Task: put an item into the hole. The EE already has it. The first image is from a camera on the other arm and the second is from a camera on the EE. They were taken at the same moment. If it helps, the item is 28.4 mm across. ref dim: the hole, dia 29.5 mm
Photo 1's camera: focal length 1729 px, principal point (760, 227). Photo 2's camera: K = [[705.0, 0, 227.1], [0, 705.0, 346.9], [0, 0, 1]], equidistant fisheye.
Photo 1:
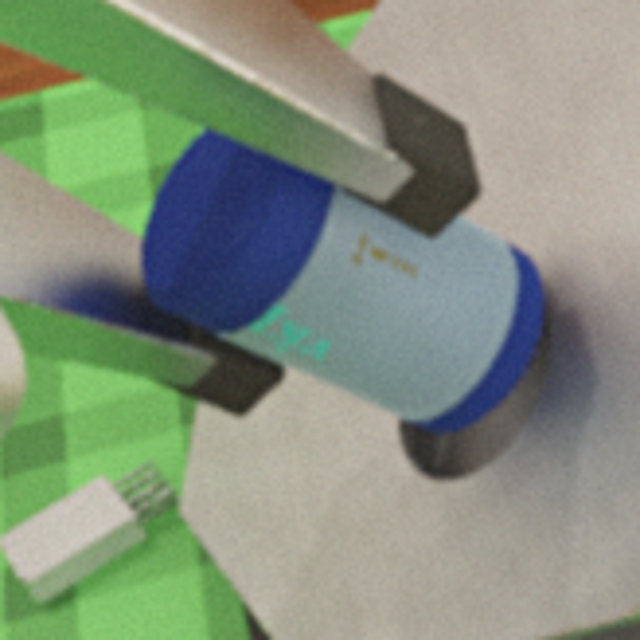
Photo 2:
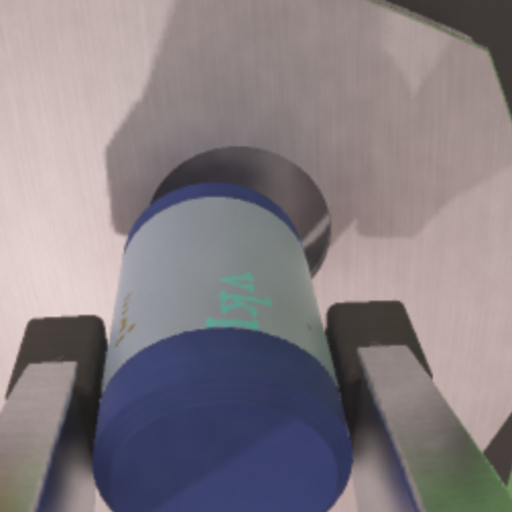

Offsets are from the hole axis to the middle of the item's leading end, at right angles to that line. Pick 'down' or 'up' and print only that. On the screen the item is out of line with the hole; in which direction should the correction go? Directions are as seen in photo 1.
down
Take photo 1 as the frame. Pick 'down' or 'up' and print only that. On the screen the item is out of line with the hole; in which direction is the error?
up
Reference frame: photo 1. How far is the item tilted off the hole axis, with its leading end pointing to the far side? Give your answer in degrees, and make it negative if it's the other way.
-3
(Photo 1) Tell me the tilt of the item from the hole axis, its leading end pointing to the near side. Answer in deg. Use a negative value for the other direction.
3
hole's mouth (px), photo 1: (472, 381)
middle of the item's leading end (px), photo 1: (482, 343)
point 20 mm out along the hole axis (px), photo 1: (368, 326)
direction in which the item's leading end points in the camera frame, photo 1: [0.63, 0.42, 0.65]
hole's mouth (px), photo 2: (238, 233)
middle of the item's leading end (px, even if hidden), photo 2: (213, 258)
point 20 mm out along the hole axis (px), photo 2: (237, 301)
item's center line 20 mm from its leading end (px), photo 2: (216, 333)
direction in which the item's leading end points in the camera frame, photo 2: [-0.04, -0.61, 0.79]
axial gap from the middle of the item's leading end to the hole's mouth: 1.1 mm
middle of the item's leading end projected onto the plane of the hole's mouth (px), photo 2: (213, 254)
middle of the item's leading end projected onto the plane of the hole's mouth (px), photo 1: (488, 346)
